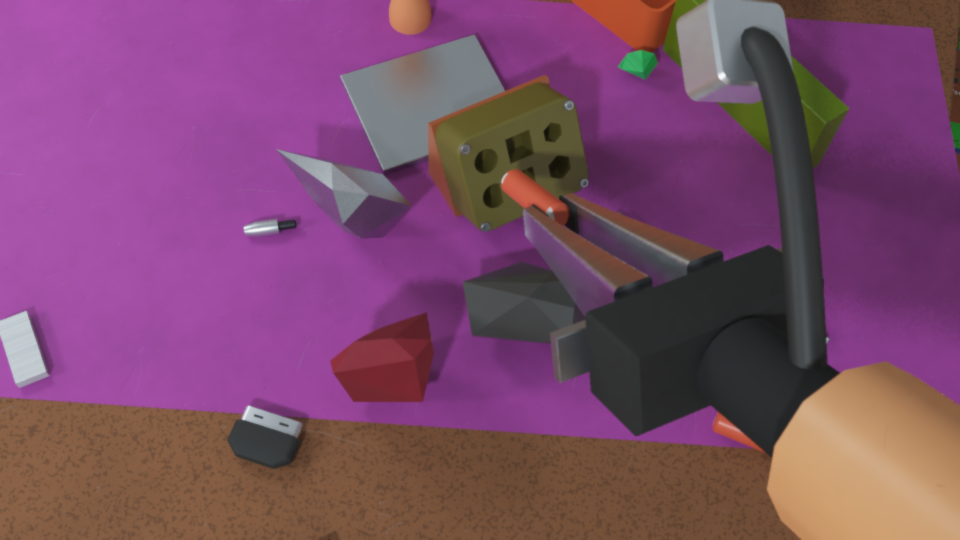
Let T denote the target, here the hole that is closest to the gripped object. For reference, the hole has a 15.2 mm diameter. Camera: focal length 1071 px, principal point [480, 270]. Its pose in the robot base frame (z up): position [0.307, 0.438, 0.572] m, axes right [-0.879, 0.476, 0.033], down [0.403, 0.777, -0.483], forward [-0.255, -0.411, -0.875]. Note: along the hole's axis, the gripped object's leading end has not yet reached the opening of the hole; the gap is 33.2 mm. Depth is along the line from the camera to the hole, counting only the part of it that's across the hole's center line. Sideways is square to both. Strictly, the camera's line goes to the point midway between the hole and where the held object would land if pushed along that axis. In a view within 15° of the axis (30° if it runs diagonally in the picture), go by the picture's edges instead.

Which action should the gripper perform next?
It's lined up and straight, so guide it straight in.
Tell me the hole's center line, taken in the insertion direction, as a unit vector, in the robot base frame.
[0.00, -0.86, -0.52]
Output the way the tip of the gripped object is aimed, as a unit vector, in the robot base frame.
[0.00, -0.86, -0.52]
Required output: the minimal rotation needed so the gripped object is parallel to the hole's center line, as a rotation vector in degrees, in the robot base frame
[0, 0, 0]
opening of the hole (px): [486, 161]
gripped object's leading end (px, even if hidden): [511, 180]
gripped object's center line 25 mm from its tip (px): [532, 197]
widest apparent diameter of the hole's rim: 26 px
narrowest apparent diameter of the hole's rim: 22 px
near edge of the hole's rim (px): [477, 154]
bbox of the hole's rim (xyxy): [474, 148, 497, 173]
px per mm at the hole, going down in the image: 1.7
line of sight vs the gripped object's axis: 35 degrees
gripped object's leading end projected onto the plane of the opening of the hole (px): [486, 160]
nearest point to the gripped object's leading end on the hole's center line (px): [511, 181]
